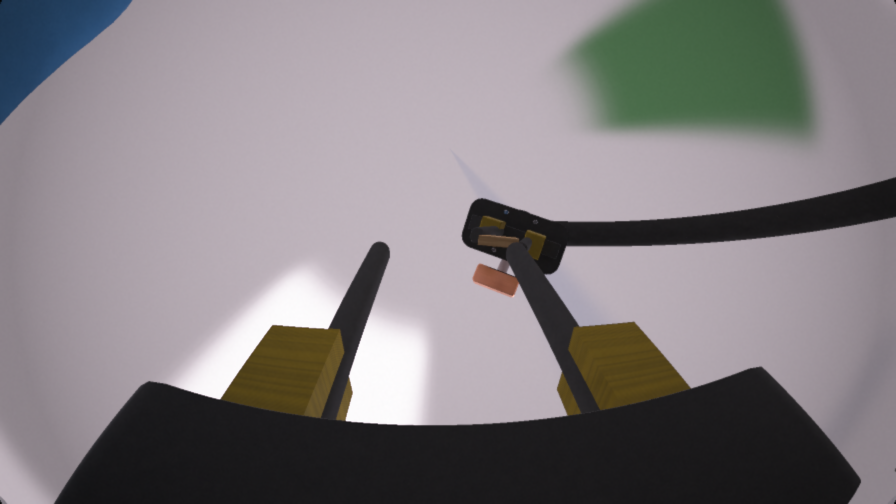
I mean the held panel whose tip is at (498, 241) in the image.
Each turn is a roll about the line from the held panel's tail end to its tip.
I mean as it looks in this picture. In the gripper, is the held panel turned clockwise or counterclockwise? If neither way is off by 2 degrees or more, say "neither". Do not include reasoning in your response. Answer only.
counterclockwise
